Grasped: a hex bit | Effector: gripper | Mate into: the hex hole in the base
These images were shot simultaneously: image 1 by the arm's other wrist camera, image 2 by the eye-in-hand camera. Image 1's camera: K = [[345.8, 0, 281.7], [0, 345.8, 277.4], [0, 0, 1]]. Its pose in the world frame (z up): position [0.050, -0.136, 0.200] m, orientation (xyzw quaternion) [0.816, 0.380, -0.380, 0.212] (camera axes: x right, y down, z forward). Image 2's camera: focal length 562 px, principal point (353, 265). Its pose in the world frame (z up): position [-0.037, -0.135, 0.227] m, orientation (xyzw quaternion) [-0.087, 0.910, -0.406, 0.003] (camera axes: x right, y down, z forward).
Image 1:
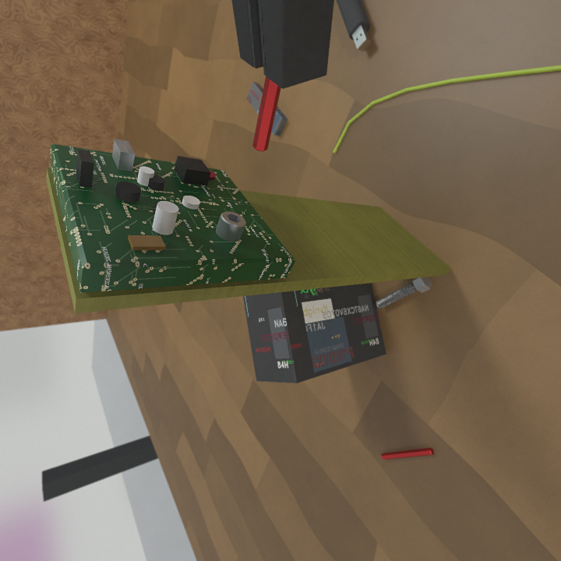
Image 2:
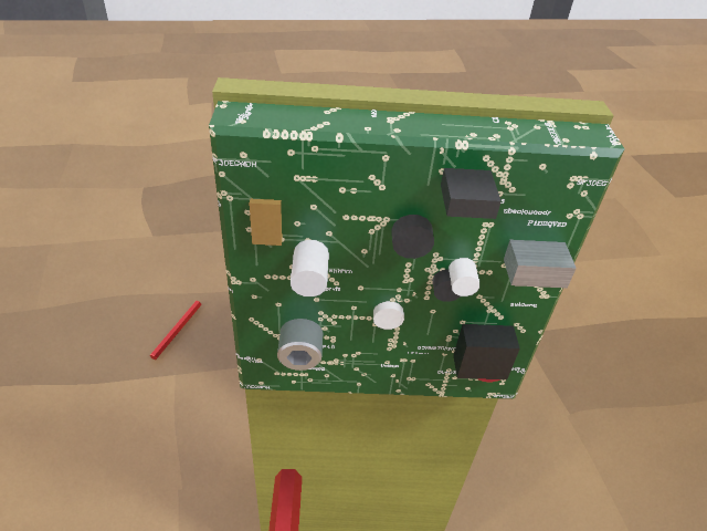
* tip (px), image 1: (259, 148)
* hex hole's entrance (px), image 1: (233, 218)
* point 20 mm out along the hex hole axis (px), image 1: (255, 159)
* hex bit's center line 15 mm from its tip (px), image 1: (271, 91)
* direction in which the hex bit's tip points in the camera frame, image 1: [-0.24, 0.72, 0.65]
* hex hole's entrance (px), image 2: (299, 357)
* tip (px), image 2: (288, 475)
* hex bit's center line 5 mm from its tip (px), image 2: (286, 503)
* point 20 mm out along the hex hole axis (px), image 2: (290, 455)
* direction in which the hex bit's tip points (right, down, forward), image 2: [-0.02, -0.53, 0.85]
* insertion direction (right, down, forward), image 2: [0.00, -0.67, 0.74]
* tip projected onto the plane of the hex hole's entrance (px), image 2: (299, 358)
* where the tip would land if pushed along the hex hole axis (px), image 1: (234, 218)
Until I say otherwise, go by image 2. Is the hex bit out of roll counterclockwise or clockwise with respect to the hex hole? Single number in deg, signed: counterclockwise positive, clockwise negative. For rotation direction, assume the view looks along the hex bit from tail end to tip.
+1.2
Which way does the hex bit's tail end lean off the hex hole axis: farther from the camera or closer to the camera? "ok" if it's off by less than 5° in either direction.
closer
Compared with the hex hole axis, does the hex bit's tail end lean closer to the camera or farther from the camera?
closer
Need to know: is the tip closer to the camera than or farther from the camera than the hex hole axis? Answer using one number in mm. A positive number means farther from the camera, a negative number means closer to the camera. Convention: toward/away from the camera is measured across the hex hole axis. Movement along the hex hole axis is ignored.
0.0
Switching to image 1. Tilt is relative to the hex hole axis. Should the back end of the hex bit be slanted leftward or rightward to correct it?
It should be slanted rightward.
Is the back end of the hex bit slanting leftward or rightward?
It slants leftward.
